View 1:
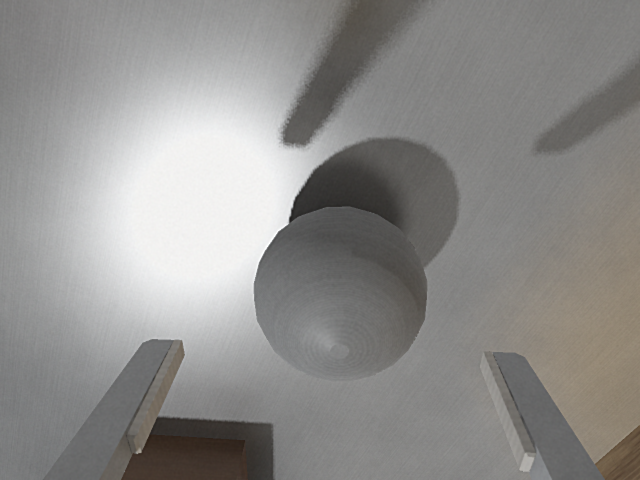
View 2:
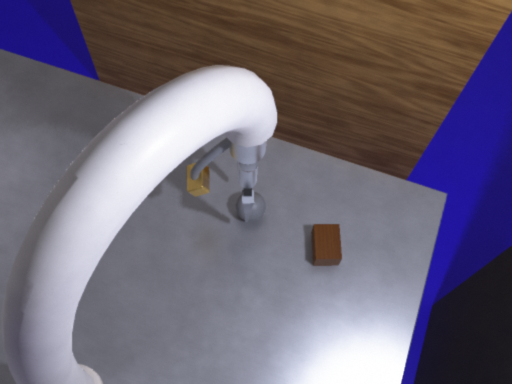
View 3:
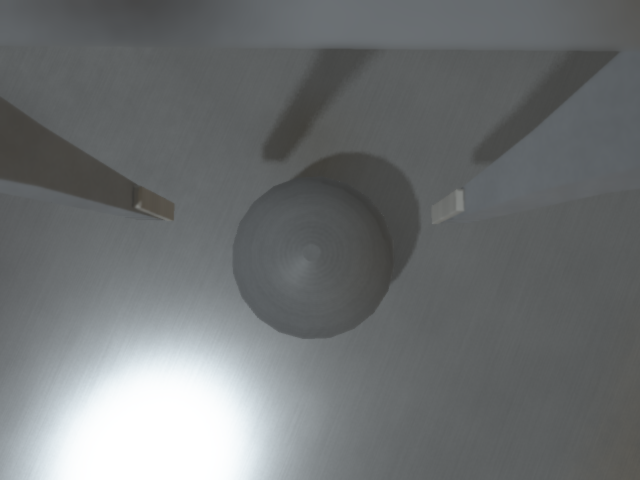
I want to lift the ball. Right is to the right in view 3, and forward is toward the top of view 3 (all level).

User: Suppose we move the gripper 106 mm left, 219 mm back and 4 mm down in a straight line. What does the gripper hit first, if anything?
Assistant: Nothing
